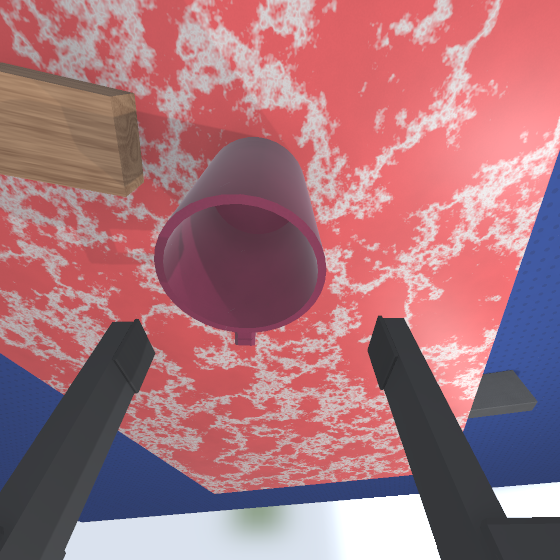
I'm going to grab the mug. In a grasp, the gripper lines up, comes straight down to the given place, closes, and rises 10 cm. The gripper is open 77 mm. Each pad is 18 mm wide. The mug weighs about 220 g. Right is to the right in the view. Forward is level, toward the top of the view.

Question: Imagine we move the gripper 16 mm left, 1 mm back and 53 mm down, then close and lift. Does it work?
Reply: No.

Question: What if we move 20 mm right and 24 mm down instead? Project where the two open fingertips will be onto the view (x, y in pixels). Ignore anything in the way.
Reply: (219, 291) and (404, 289)

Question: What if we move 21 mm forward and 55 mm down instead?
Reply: (180, 212) and (347, 210)

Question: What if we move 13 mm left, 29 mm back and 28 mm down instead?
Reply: (162, 330) and (318, 328)

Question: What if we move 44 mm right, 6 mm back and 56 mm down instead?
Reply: (275, 260) and (421, 258)

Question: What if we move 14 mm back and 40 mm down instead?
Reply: (187, 292) and (343, 290)

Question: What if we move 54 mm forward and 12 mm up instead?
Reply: (33, 194) and (452, 188)

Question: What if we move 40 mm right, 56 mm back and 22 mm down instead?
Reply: (270, 372) and (412, 370)
